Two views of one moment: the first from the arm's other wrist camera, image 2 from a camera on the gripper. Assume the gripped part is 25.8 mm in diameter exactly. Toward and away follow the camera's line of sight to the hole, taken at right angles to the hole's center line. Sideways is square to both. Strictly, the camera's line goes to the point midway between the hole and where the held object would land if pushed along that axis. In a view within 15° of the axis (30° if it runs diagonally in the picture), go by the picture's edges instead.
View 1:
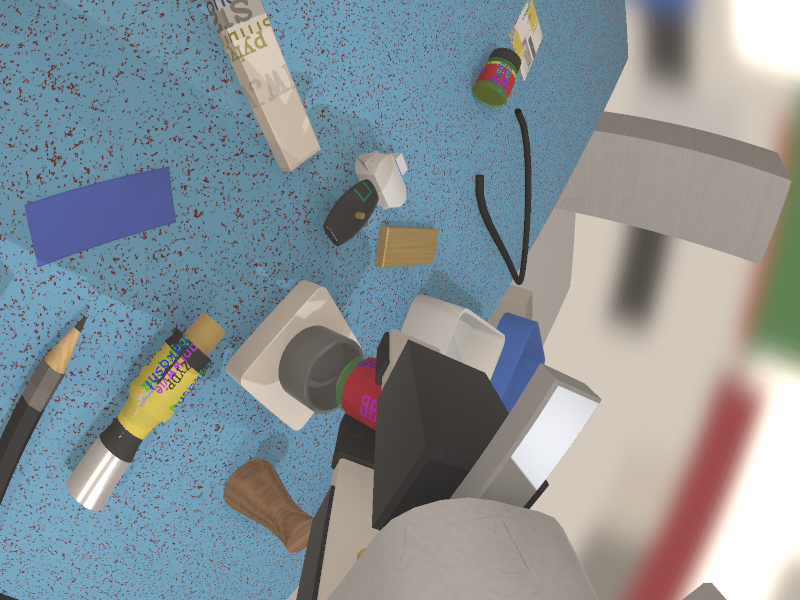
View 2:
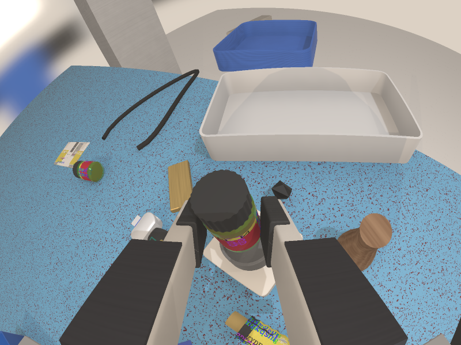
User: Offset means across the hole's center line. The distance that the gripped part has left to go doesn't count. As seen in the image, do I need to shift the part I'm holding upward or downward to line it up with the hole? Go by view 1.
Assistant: downward

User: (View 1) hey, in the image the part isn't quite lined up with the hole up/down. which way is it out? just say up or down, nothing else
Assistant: up
